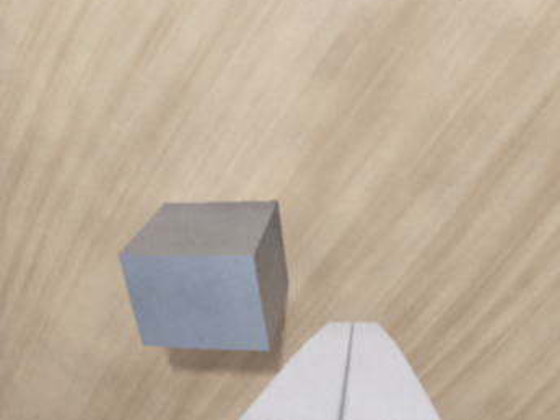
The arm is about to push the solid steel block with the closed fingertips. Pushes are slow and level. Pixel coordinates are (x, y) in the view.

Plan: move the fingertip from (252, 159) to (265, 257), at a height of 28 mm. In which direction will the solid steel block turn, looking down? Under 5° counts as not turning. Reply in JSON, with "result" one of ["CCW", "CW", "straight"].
{"result": "CW"}

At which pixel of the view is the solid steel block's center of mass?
(211, 271)

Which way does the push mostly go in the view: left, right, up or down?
down
